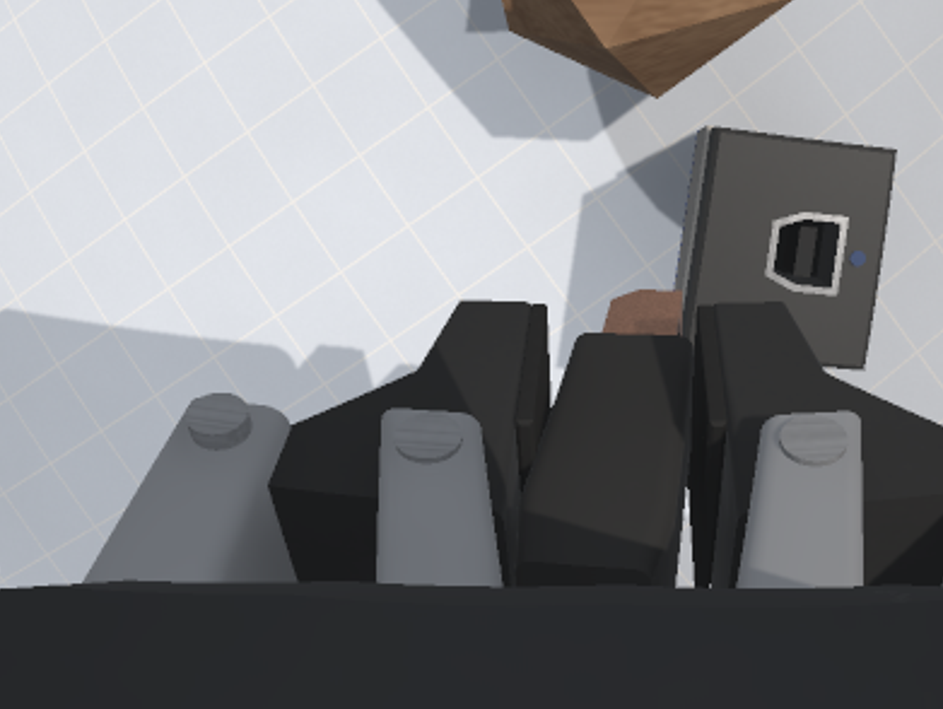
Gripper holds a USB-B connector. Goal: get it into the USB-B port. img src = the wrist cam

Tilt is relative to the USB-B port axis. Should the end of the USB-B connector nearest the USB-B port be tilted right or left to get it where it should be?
left
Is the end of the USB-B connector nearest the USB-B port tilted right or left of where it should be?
right
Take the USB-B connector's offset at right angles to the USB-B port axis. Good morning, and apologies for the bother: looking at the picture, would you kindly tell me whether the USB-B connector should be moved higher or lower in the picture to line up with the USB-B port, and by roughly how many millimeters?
Higher, by 5 mm
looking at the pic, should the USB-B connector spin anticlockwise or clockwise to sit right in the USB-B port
clockwise
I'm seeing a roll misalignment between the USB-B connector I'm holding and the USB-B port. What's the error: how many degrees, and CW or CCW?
8° CCW
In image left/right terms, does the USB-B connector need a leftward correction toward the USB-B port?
No
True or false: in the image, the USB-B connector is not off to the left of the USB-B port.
False
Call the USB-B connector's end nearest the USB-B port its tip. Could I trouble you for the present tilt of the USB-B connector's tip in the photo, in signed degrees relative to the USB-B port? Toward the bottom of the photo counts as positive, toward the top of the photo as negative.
-18°
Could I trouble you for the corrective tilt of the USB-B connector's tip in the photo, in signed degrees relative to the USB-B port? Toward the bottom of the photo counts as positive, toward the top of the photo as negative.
+18°
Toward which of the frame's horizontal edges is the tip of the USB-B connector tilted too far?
Toward the top edge
